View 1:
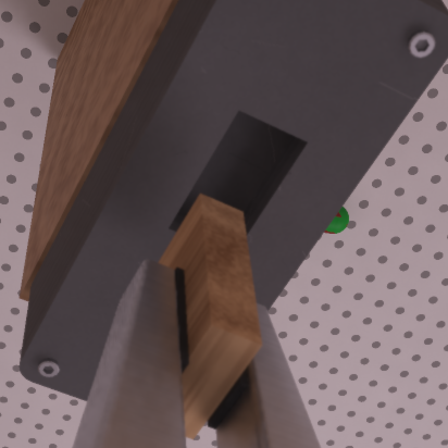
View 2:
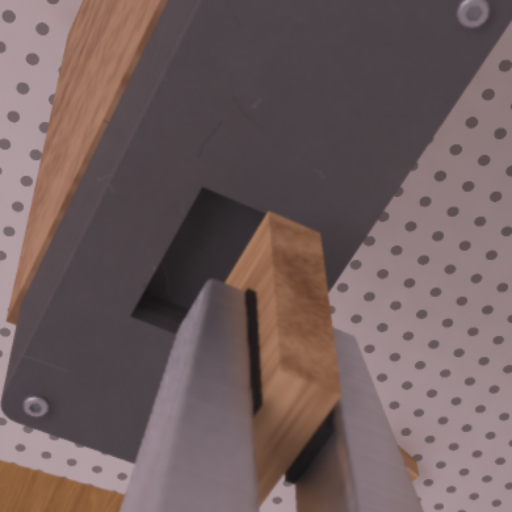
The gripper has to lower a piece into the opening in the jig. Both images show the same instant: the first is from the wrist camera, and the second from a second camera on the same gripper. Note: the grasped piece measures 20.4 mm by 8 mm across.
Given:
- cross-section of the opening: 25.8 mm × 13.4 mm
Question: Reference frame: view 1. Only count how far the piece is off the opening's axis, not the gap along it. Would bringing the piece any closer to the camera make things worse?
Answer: No
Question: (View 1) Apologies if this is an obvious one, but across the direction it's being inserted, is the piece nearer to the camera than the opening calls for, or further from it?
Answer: further
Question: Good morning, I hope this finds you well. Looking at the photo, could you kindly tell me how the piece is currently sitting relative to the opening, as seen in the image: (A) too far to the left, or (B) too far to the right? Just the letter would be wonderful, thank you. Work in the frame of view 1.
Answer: A
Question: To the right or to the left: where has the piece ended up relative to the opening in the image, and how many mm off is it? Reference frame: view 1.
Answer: To the left, 8.5 mm
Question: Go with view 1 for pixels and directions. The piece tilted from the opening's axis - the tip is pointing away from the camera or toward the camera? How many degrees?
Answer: 0 deg
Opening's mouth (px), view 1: [236, 186]
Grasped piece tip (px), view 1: [192, 249]
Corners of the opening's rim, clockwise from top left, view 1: [238, 110], [308, 142], [233, 255], [168, 228]
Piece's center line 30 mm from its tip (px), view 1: [200, 363]
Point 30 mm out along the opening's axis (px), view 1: [250, 288]
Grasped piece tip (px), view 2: [259, 277]
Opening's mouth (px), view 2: [204, 270]
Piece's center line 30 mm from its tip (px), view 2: [268, 416]
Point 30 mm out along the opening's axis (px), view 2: [204, 398]
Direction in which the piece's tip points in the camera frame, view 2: [-0.01, -0.63, 0.78]
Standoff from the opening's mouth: 10.5 mm
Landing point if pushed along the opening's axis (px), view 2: [257, 237]
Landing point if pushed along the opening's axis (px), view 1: [190, 215]
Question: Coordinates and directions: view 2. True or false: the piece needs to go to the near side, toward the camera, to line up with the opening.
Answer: False
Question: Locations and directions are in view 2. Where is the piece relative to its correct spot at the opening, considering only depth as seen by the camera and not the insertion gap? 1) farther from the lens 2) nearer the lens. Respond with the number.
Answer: 2
